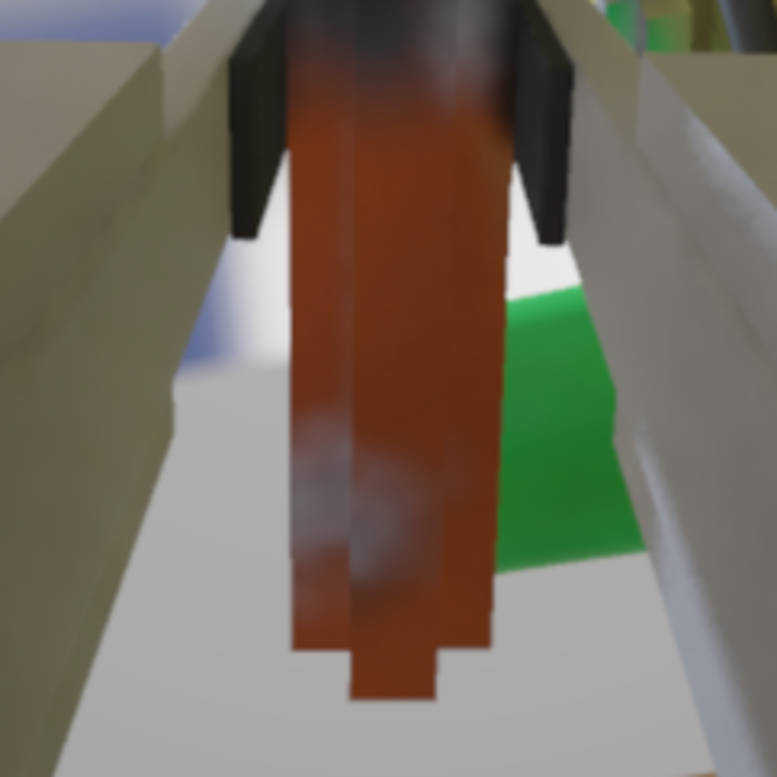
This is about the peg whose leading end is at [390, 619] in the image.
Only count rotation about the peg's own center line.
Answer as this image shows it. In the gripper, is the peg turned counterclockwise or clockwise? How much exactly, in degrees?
counterclockwise, 2.1°
